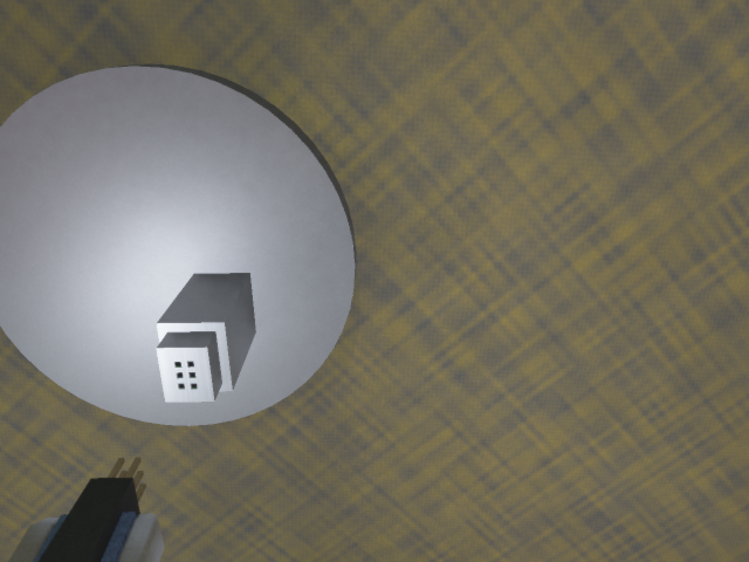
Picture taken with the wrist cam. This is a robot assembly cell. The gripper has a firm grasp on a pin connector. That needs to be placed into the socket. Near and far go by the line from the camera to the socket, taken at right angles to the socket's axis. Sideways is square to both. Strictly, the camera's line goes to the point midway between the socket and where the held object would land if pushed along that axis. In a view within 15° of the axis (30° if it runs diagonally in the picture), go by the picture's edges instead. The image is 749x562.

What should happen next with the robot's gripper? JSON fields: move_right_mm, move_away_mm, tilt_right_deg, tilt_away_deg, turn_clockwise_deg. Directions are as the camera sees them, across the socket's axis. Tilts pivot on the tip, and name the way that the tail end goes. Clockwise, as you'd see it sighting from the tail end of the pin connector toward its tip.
{"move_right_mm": -0.1, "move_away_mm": 0.1, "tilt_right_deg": 0, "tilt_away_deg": 0, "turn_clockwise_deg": 0}
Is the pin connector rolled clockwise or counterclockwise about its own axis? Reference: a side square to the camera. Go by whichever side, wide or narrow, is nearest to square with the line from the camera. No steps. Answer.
Counterclockwise
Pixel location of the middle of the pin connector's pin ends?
[132, 472]
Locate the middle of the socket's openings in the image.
[185, 375]
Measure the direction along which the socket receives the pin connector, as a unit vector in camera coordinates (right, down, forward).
[-0.02, -0.38, 0.93]
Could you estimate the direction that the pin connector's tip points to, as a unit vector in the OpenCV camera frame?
[-0.02, -0.38, 0.93]
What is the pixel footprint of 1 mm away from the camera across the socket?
4.2
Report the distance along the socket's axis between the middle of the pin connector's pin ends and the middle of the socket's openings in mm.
29 mm
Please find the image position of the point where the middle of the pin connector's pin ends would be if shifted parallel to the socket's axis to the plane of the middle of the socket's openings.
[186, 375]
